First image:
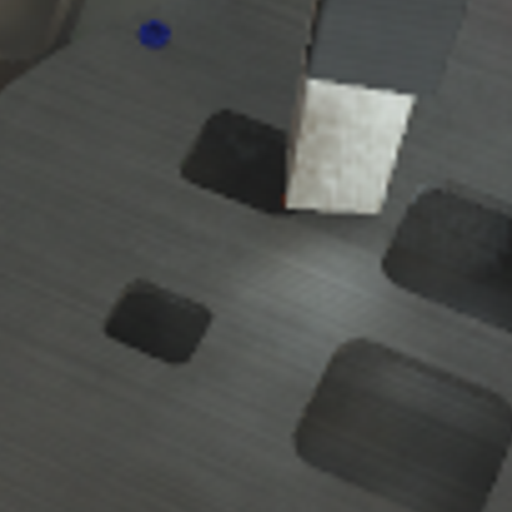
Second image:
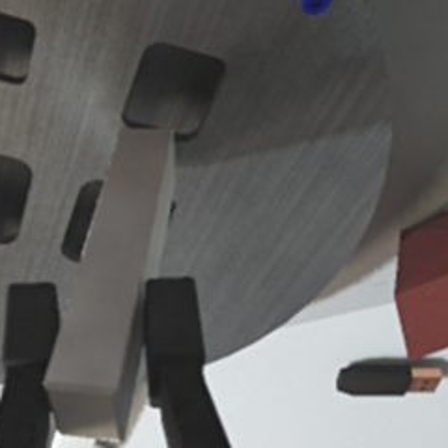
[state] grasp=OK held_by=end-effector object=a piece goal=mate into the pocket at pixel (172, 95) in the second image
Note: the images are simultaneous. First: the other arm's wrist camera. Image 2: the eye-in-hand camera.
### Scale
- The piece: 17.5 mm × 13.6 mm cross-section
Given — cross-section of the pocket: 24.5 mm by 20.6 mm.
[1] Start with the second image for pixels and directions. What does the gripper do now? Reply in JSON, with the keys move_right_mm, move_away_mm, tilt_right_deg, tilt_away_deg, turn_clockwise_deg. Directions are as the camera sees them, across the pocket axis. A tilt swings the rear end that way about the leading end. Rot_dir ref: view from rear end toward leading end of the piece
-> {"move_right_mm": 5.6, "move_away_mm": -15.1, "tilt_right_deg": 7, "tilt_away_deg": 2, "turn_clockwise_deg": 22}
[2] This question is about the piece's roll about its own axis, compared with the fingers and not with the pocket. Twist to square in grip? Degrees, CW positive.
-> +4.4°
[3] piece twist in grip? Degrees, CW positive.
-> -4.4°
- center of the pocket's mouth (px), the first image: (252, 162)
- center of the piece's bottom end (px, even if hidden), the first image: (332, 182)
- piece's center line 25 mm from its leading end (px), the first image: (350, 104)
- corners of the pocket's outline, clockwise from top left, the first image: (216, 104), (331, 149), (290, 223), (172, 175)
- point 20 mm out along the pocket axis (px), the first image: (266, 90)
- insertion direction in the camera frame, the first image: [-0.03, 0.50, 0.87]
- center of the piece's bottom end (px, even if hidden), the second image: (148, 156)
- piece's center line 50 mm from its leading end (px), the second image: (113, 298)
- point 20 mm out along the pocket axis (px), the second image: (172, 147)
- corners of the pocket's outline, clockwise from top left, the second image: (147, 37), (233, 62), (193, 145), (117, 125)
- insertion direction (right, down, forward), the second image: [0.08, -0.79, 0.61]
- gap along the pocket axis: 3.9 mm
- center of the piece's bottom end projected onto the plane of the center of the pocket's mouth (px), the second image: (148, 146)
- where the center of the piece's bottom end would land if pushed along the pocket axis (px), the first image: (328, 195)
